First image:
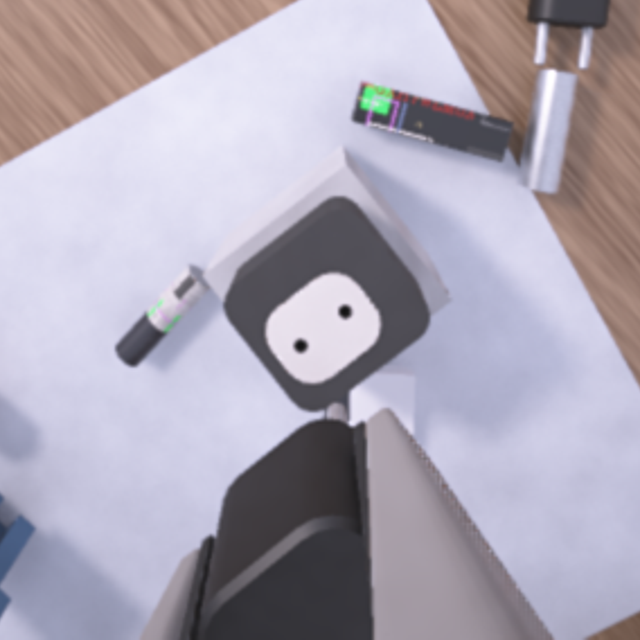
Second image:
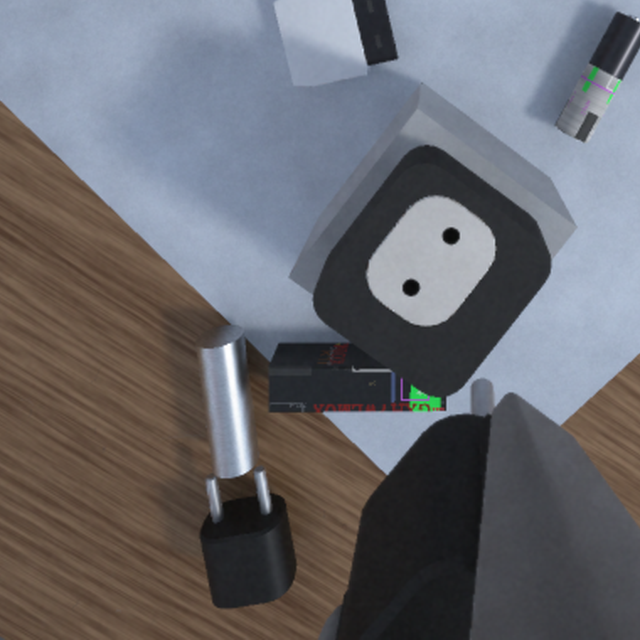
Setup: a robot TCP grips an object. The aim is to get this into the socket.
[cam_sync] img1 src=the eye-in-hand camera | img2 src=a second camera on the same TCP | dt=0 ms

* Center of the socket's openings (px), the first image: [323, 329]
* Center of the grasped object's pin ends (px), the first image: [303, 438]
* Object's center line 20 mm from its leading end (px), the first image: [303, 499]
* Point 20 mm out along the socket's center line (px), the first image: [322, 357]
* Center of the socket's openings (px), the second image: [431, 261]
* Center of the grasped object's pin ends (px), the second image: [451, 423]
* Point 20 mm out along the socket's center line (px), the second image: [430, 293]
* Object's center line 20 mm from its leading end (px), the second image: [449, 506]
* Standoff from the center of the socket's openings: 67.4 mm
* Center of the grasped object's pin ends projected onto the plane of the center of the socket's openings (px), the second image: [447, 274]
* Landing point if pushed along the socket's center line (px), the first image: [312, 314]
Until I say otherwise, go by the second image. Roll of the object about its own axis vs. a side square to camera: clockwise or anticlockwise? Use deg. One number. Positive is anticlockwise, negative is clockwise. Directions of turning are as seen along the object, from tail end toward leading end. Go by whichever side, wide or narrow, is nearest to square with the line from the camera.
-35.7
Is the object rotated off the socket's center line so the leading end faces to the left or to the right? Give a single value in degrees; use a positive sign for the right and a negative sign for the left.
2.2
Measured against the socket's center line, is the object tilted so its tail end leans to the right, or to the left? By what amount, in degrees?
Left, 2.2 deg
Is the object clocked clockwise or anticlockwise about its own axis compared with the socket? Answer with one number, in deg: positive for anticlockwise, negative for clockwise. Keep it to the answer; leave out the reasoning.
0.0
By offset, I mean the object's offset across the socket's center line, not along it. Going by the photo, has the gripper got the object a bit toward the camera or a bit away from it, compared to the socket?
A bit away from the camera, 3.7 mm.
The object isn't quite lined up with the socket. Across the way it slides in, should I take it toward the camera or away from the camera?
toward
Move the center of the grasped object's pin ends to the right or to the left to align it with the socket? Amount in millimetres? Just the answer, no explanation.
Left, 4.8 mm
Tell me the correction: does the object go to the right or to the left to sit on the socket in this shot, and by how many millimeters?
To the left, 4.8 millimeters
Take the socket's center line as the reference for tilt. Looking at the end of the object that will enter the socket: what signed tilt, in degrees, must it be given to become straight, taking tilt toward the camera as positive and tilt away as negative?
-2.7°
